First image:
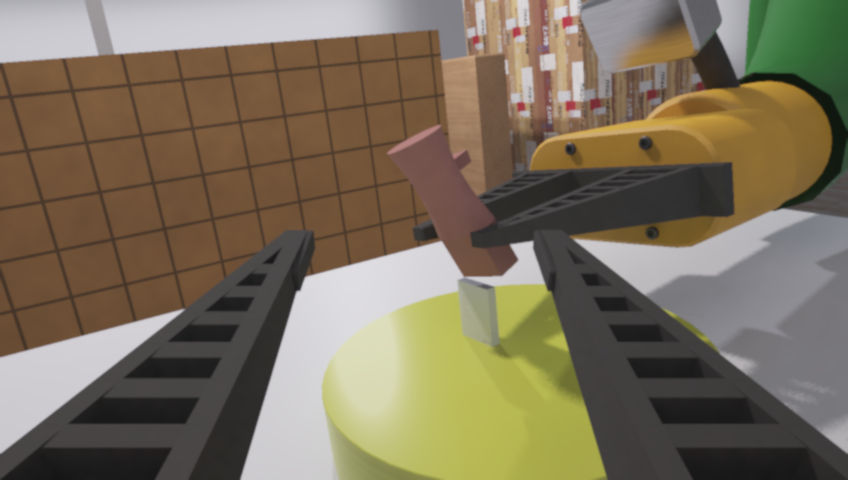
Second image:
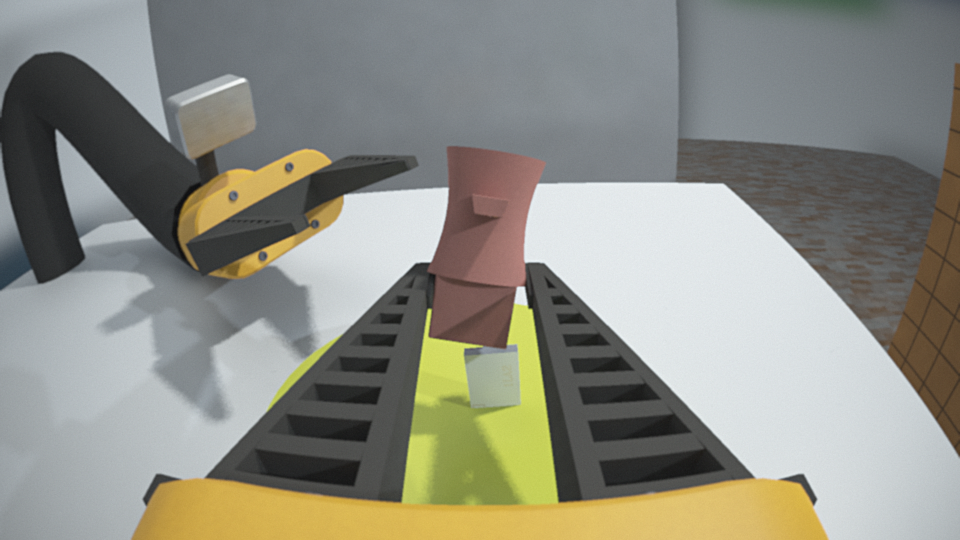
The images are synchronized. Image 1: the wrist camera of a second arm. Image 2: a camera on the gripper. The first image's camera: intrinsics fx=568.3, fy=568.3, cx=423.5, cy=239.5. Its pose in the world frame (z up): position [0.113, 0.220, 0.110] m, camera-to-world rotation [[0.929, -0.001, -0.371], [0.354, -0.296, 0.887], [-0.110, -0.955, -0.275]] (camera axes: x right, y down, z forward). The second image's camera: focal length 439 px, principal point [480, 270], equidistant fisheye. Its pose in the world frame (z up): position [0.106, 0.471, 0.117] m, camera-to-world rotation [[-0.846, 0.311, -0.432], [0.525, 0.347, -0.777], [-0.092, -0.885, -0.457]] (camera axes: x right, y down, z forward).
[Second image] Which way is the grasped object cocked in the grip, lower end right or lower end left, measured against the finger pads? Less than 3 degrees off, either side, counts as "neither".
Left

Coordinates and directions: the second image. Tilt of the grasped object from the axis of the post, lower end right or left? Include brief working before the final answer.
Lower end at [467, 339]
30 mm back along its center line: [485, 225]
If it were straight, that would be at [453, 233]
The difference has a component of 32.7 px right
At about 4.15 px/mm, that's 32.7 / 4.15 = 7.9 mm
Its back end leans asin(7.9 / 30) = 15° that way, so its lower end points left
=> Left

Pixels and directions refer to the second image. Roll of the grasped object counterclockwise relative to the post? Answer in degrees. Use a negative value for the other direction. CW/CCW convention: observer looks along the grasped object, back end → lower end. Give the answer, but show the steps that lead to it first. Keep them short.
Across its lower end, its midline runs from [429, 333] to [505, 344]
Matched to the post, that would run from [429, 333] to [505, 344]
So it's rolled about 0°
=> 0

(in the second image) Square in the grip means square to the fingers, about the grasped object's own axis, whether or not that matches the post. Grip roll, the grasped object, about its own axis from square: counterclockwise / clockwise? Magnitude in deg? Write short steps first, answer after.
Across its lower end, its midline runs from [429, 333] to [505, 344]
Square in the fingers, that would run from [429, 333] to [505, 345]
So it's rolled about 1° counterclockwise
=> Counterclockwise, 1 degree

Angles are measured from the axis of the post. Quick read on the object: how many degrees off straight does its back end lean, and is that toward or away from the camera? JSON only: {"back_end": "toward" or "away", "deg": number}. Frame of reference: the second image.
{"back_end": "away", "deg": 20}

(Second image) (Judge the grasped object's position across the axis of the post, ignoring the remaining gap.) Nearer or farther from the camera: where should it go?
farther

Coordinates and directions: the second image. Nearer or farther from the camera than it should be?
nearer

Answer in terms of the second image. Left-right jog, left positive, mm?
-5.9 mm

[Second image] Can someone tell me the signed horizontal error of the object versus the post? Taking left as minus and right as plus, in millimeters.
-5.9 mm
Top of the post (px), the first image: [475, 283]
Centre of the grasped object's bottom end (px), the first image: [490, 269]
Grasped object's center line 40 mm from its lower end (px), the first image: [426, 163]
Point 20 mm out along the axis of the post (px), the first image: [470, 225]
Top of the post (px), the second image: [490, 349]
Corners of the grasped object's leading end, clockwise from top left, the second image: [430, 329], [504, 340], [506, 350], [427, 338]
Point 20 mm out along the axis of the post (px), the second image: [484, 286]
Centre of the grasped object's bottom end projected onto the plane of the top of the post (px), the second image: [469, 355]
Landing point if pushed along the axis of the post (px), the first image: [491, 285]

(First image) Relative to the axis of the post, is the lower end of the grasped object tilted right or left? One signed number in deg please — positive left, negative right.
-24
